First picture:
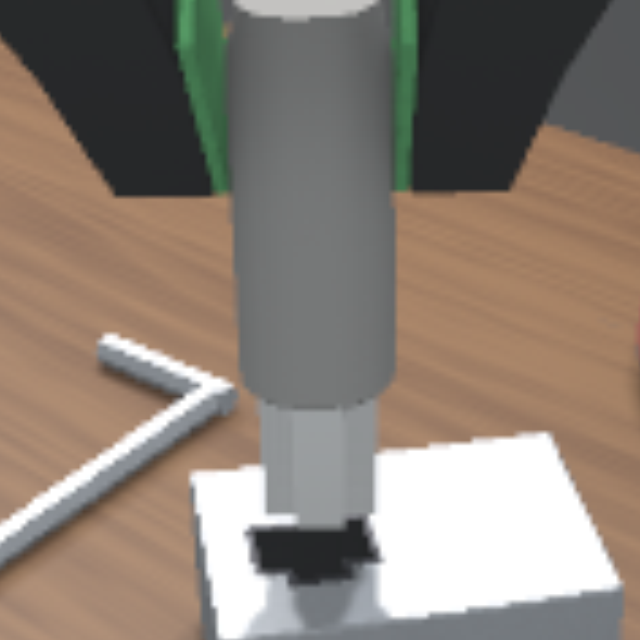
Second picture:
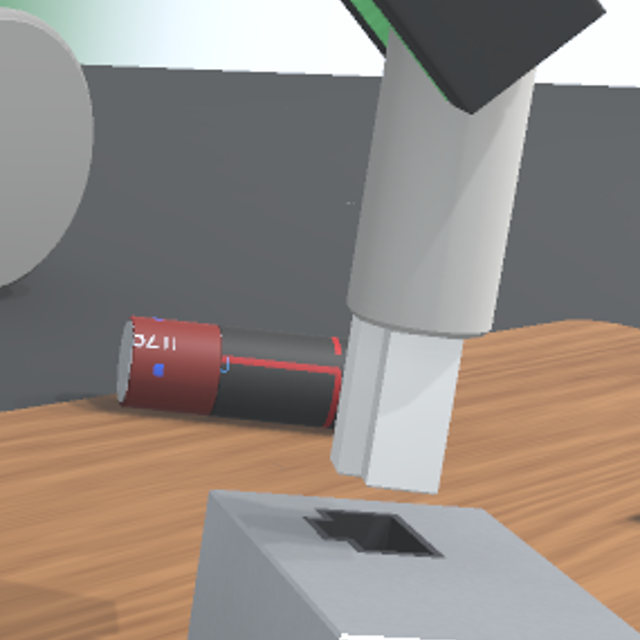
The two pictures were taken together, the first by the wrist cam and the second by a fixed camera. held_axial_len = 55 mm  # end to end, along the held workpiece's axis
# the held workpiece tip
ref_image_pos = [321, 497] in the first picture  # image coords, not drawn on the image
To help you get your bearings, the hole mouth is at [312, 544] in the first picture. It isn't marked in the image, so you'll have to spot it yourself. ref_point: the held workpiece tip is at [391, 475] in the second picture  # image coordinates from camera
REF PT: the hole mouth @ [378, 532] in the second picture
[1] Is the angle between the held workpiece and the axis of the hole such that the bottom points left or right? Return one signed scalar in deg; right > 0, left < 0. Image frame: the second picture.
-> 0
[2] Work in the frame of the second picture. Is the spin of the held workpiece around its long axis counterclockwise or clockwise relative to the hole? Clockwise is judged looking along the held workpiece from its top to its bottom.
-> clockwise
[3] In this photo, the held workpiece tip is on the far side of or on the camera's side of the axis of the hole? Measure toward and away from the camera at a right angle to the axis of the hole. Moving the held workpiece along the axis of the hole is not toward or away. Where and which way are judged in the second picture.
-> camera's side
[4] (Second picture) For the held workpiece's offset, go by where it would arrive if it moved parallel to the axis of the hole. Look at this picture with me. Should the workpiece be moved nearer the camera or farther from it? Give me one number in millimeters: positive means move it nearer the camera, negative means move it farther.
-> -1.0 mm
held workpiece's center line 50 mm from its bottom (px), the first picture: [308, 44]
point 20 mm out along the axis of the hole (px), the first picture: [307, 385]
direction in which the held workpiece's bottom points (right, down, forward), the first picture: [0.02, 0.88, 0.47]
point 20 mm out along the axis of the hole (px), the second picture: [411, 329]
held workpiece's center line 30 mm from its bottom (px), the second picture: [443, 161]
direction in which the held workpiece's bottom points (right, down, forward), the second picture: [-0.11, 0.97, 0.23]
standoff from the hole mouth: 6.1 mm
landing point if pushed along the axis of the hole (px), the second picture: [380, 536]
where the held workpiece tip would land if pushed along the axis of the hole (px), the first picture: [322, 544]
